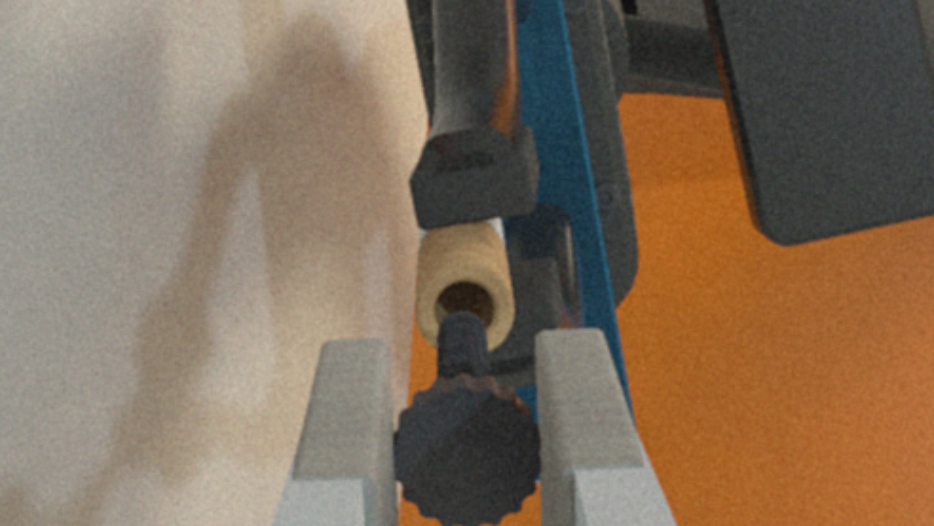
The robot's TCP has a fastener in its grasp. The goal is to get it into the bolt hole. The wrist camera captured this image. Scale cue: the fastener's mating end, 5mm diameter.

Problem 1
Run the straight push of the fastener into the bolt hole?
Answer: Yes. It's lined up and straight, so slide it straight in.
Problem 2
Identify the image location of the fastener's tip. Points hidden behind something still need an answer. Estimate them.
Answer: [461, 334]
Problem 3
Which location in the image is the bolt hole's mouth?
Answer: [464, 311]
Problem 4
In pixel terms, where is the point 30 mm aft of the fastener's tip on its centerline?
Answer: [466, 443]
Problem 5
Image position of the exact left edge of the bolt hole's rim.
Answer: [433, 313]
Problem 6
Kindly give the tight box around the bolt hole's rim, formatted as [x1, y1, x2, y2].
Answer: [433, 281, 495, 341]
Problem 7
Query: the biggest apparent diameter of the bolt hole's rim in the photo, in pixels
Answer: 62 px
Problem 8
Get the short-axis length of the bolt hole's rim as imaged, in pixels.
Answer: 59 px
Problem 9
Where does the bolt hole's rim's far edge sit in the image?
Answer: [465, 341]
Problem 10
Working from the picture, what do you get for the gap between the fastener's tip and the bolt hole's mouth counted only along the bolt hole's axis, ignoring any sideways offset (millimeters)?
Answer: 7.9 mm
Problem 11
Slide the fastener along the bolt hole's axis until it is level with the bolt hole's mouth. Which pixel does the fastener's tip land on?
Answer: [460, 311]
